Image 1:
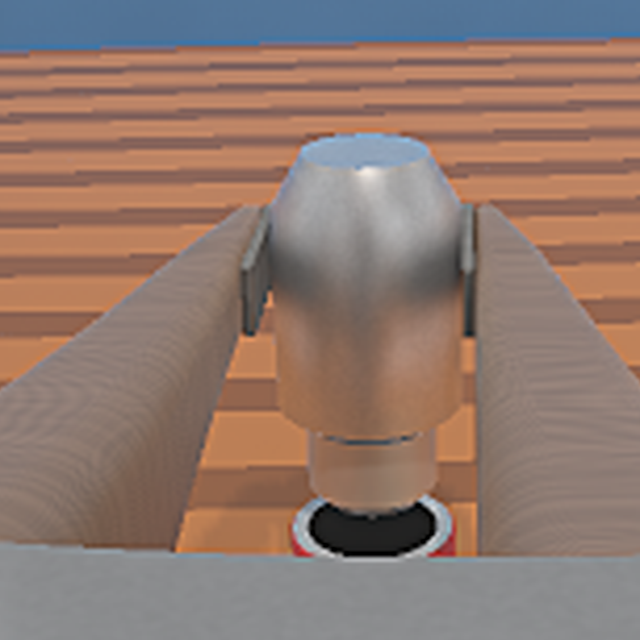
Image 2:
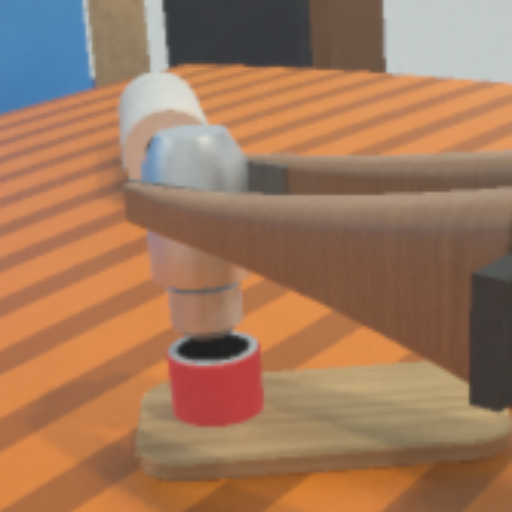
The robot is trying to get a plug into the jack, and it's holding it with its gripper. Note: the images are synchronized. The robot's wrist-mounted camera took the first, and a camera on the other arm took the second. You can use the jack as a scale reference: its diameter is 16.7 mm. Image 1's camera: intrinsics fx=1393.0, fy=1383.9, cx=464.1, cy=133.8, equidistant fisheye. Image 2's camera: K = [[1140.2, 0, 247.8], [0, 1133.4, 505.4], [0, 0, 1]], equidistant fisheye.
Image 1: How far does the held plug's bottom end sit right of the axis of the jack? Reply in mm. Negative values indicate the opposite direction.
0
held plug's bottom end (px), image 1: [373, 493]
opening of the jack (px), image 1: [372, 524]
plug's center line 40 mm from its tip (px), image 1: [365, 200]
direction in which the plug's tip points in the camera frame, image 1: [0.00, 0.96, 0.27]
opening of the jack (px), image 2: [213, 347]
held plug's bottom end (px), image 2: [208, 330]
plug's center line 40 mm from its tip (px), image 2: [193, 158]
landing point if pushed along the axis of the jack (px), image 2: [209, 346]
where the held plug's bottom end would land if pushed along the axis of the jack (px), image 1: [374, 519]
